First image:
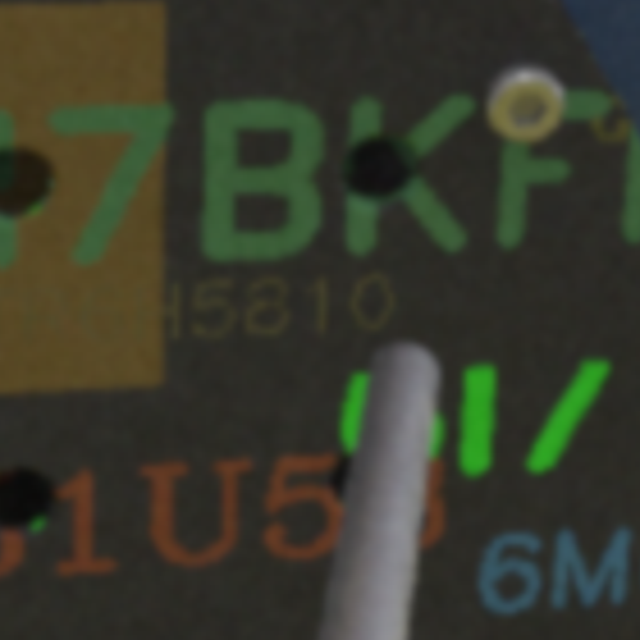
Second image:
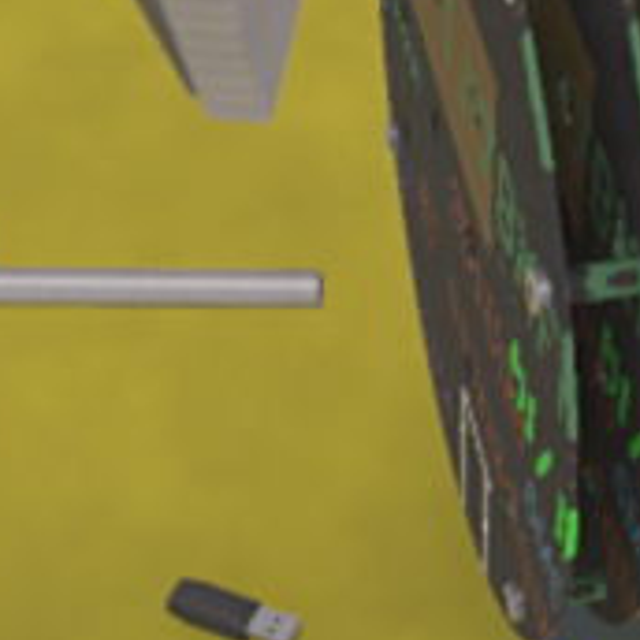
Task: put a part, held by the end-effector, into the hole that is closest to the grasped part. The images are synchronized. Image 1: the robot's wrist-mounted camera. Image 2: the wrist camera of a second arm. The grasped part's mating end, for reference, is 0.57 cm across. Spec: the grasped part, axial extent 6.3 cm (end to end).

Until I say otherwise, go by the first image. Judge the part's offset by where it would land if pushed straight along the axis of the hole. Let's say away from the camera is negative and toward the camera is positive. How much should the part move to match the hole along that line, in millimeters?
+3 mm
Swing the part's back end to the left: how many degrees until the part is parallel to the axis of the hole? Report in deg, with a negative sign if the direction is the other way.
-14
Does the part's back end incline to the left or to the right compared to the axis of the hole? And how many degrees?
left, 14 degrees
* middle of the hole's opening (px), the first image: [380, 172]
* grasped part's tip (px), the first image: [403, 375]
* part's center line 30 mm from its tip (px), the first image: [366, 613]
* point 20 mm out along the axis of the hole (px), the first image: [416, 278]
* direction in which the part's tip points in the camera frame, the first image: [0.06, -0.36, 0.93]
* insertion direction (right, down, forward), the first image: [-0.18, -0.34, 0.92]
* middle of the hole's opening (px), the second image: [522, 256]
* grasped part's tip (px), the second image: [320, 290]
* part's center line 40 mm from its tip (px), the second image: [32, 287]
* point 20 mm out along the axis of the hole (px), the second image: [386, 276]
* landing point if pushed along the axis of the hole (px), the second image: [517, 261]
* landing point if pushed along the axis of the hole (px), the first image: [352, 208]
